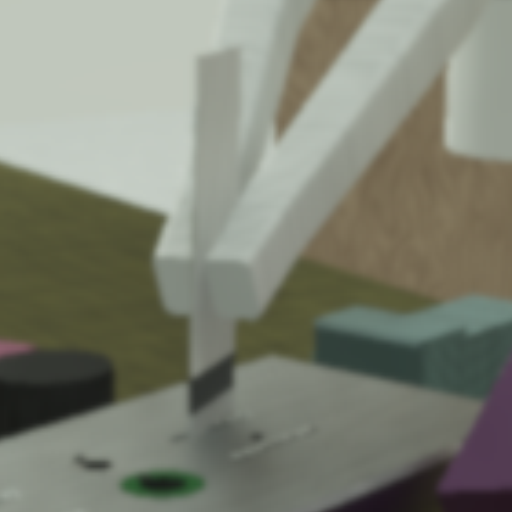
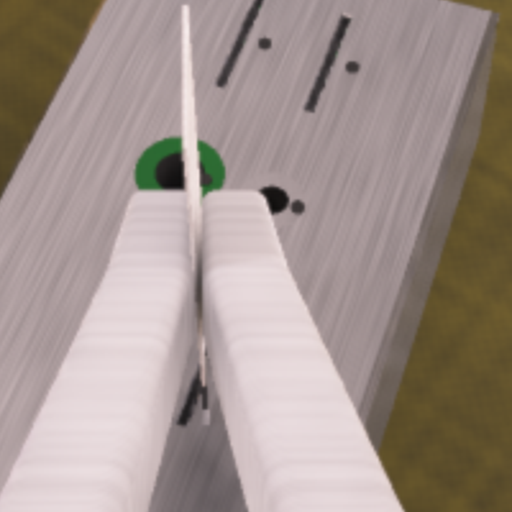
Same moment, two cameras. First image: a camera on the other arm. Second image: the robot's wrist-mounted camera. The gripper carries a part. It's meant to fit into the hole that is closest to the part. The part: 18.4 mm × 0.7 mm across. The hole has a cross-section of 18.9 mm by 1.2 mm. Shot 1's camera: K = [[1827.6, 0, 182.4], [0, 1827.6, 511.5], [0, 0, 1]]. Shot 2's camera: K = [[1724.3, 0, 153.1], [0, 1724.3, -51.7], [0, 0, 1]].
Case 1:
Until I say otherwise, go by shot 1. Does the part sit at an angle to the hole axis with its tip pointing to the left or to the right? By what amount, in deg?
2° left

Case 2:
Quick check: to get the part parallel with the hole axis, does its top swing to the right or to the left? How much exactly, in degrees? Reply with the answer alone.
2° left

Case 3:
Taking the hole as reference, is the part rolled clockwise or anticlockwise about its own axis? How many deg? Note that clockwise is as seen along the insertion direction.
20° anticlockwise

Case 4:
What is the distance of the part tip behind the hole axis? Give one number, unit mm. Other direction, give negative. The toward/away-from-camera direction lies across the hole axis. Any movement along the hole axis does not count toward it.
-0.1

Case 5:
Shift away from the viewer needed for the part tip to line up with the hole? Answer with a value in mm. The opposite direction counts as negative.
0.1
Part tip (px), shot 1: (211, 424)
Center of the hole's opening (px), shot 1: (210, 426)
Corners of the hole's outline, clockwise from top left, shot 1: (168, 439), (246, 412), (251, 413), (173, 440)
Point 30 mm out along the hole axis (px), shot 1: (209, 240)
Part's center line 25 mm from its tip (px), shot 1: (214, 270)
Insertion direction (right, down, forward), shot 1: [0.01, 0.94, 0.34]
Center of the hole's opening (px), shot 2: (207, 359)
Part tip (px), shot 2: (206, 357)
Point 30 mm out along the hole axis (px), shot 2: (204, 226)
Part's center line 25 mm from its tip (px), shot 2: (198, 251)
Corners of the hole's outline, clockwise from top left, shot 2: (227, 297), (236, 300), (185, 425), (177, 422)
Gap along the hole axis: 0.3 mm
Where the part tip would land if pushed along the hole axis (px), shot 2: (206, 359)
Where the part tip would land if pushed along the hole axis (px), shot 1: (211, 426)
